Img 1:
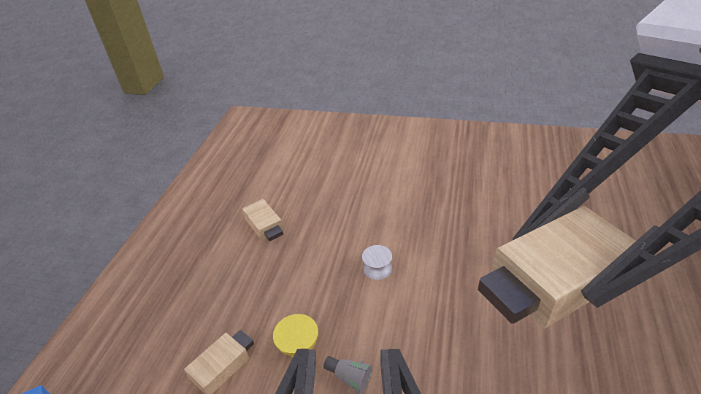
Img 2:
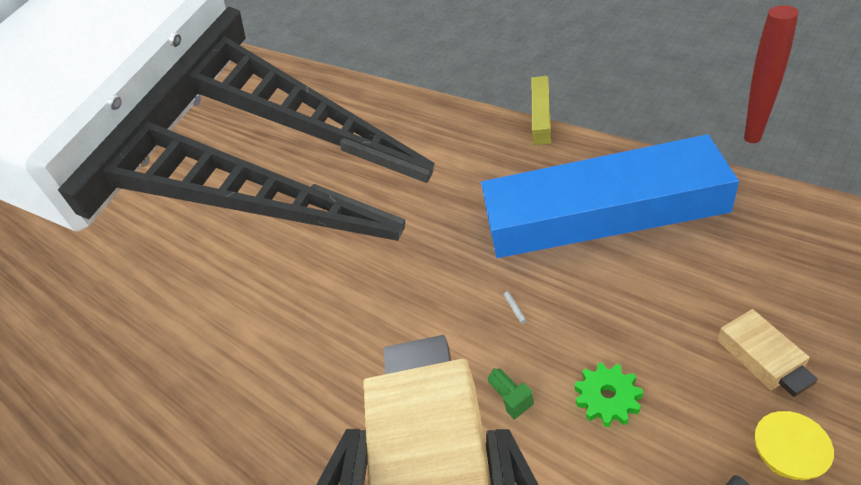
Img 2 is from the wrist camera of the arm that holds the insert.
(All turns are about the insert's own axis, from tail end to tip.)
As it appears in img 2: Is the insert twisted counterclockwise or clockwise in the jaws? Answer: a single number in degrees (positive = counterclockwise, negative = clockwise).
12
